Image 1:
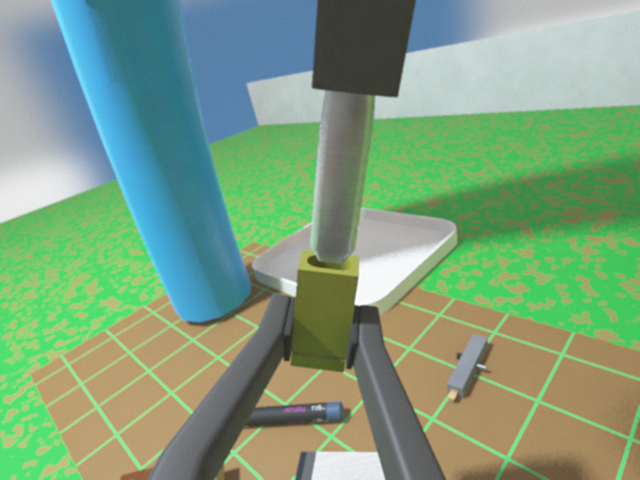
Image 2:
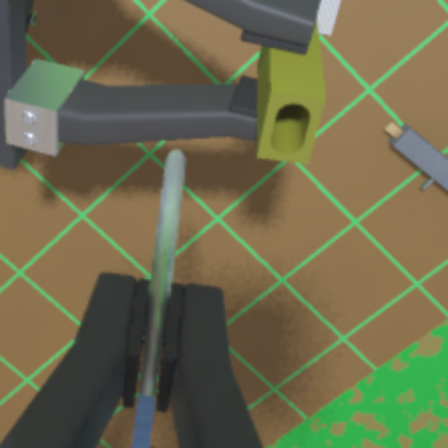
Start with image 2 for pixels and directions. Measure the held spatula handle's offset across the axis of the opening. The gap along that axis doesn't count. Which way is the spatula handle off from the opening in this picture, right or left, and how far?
Left, 27 mm

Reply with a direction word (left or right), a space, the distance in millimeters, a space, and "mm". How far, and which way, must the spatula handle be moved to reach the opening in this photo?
right 27 mm

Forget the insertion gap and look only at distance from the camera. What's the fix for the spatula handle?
Move it away from the camera.
